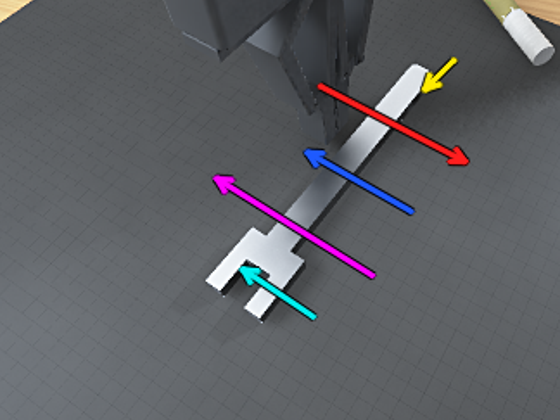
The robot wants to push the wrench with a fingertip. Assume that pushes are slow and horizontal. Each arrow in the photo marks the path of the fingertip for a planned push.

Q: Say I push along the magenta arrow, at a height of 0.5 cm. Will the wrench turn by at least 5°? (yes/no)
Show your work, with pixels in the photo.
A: The push goes from [372, 275] to [216, 178].
In the photo, it goes mostly left.
The center of mass is at [333, 182].
The push's line passes below the center of mass.
Pushing left, below the center of mass, turns it clockwise.
Answer: yes
